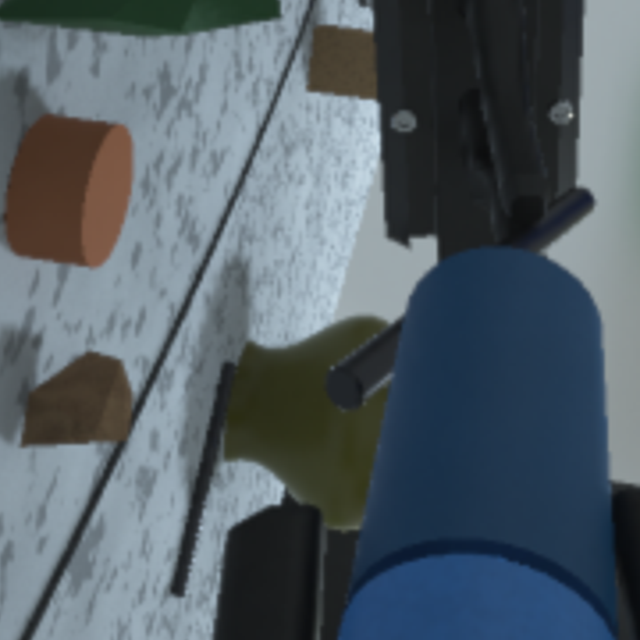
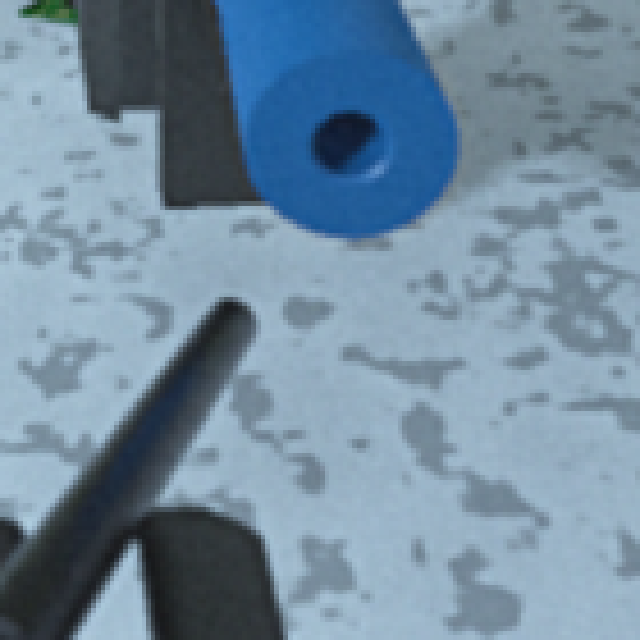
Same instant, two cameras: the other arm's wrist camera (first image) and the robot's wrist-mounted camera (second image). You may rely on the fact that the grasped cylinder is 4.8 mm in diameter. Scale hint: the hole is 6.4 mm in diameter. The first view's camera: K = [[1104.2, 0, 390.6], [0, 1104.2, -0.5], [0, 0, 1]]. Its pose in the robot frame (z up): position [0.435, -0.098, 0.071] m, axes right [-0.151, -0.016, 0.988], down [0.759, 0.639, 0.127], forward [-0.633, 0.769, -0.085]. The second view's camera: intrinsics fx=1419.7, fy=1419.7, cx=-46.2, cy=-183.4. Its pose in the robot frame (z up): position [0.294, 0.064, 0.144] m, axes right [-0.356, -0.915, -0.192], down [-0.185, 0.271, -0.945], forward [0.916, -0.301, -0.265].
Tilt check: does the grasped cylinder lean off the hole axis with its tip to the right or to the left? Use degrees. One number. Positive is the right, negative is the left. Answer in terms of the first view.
-24
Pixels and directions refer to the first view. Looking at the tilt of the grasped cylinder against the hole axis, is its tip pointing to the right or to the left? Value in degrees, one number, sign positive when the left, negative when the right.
24
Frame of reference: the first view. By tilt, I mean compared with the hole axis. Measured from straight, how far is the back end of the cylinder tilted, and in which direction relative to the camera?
10°, away from the camera
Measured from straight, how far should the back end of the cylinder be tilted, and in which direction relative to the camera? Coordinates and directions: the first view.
10°, toward the camera
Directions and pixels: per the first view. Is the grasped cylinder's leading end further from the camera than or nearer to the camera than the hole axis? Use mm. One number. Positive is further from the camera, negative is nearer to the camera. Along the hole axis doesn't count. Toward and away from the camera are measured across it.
13
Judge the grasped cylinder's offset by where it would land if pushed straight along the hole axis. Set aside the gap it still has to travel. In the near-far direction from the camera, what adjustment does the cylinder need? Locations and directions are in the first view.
Move it nearer the camera.
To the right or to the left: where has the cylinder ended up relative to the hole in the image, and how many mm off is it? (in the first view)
To the left, 14 mm
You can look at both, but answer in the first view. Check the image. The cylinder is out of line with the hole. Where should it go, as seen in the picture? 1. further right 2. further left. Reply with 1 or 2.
1
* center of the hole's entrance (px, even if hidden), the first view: [502, 330]
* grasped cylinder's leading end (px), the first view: [342, 390]
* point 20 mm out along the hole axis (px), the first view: [511, 212]
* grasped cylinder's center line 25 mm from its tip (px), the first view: [453, 302]
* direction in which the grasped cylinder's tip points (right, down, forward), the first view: [-0.50, 0.13, -0.86]
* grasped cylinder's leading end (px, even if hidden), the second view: [232, 323]
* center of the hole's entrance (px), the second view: [351, 146]
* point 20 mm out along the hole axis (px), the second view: [393, 279]
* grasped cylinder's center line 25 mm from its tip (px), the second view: [178, 401]
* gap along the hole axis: 2 mm
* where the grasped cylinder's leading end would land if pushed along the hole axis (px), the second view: [230, 307]
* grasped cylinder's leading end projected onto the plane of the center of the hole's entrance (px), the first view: [337, 407]
